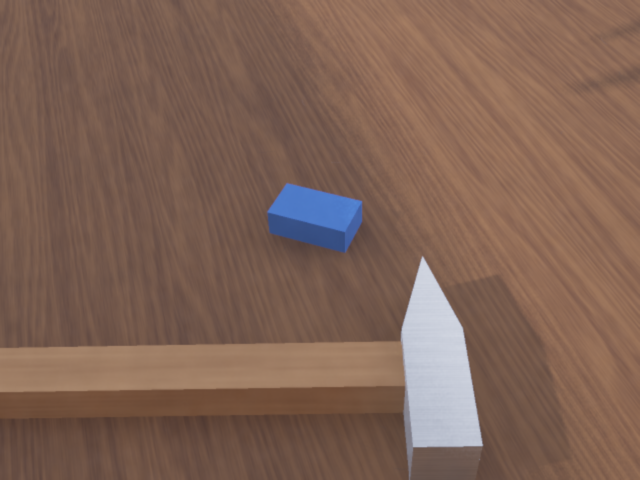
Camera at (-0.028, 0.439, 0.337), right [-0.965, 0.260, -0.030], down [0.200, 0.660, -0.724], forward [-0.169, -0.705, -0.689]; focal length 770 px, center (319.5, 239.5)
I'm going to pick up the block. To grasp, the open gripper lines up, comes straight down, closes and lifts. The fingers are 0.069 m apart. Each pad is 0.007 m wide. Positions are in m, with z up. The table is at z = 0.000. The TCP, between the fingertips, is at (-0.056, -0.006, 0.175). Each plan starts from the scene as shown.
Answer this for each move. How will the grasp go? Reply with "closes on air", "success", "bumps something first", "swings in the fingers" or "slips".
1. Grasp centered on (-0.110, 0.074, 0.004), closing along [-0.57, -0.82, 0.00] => success
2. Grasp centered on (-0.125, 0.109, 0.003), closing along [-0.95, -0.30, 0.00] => slips
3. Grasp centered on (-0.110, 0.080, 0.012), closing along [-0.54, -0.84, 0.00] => success
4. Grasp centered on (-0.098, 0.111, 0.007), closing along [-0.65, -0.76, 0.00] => bumps something first
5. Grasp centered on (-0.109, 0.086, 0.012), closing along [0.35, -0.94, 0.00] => success
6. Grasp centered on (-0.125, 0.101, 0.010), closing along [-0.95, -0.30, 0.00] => slips
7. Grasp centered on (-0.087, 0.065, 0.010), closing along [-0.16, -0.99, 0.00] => slips
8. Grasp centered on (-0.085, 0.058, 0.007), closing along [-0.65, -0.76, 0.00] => closes on air
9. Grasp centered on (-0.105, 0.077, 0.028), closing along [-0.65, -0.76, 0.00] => closes on air
